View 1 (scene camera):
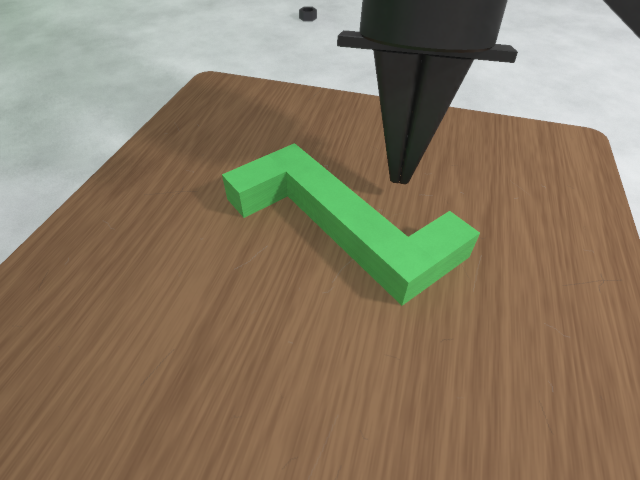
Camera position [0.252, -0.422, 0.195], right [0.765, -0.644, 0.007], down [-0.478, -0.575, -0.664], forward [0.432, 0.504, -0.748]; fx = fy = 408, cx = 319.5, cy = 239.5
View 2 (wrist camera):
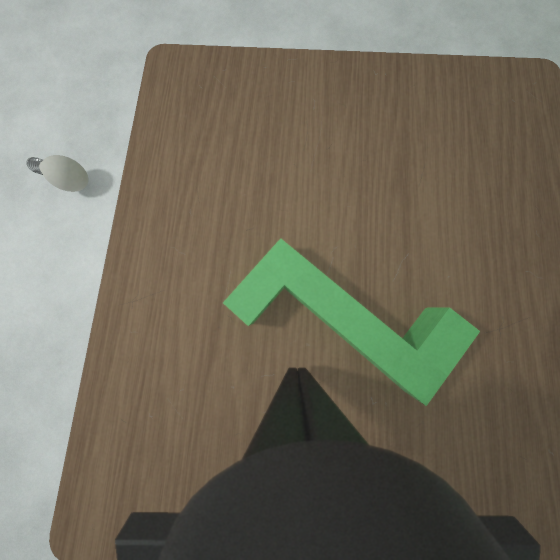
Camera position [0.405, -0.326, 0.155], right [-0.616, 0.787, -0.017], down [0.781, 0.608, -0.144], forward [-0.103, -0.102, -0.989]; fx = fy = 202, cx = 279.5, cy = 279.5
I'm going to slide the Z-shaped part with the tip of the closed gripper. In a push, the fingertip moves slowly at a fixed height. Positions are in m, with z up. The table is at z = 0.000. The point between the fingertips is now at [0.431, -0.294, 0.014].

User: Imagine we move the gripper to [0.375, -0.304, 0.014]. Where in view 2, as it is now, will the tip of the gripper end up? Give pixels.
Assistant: [334, 295]

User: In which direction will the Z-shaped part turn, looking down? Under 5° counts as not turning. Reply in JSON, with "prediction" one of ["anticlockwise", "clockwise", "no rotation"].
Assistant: {"prediction": "clockwise"}
